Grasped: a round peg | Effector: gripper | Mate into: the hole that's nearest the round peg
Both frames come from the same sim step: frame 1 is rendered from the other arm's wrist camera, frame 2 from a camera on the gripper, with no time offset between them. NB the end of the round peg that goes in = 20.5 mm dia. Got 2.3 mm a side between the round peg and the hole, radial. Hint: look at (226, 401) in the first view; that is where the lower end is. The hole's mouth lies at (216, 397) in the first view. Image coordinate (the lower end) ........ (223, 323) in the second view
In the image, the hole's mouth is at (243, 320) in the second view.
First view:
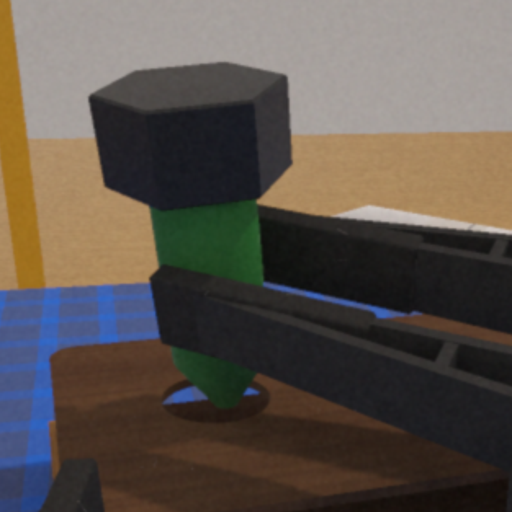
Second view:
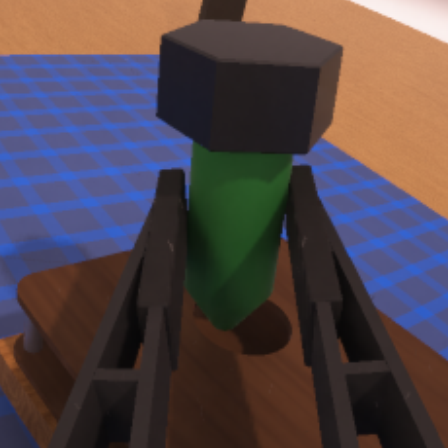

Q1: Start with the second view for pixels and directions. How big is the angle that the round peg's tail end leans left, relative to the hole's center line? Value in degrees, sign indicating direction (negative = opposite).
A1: 8

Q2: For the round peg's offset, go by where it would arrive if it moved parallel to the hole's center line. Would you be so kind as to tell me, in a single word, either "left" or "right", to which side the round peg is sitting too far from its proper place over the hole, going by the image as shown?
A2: left

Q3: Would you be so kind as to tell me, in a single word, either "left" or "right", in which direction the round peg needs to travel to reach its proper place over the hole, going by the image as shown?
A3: right

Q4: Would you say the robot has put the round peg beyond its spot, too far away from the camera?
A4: No

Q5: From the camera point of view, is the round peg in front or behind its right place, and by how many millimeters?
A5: In front, 6.8 mm

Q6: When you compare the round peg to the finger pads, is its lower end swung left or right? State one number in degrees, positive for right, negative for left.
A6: -7
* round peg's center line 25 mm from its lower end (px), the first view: (214, 300)
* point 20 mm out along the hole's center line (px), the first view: (213, 316)
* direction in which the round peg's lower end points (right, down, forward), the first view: [0.05, 0.82, 0.57]
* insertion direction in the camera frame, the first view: [-0.02, 0.89, 0.46]
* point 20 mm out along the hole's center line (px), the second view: (264, 255)
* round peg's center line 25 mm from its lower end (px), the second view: (233, 233)
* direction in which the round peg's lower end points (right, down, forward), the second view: [-0.09, 0.92, 0.38]
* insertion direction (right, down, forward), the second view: [-0.23, 0.90, 0.38]
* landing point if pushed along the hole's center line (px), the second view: (221, 331)
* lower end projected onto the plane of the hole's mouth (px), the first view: (226, 412)

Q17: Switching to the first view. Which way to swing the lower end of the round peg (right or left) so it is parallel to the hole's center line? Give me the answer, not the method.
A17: left
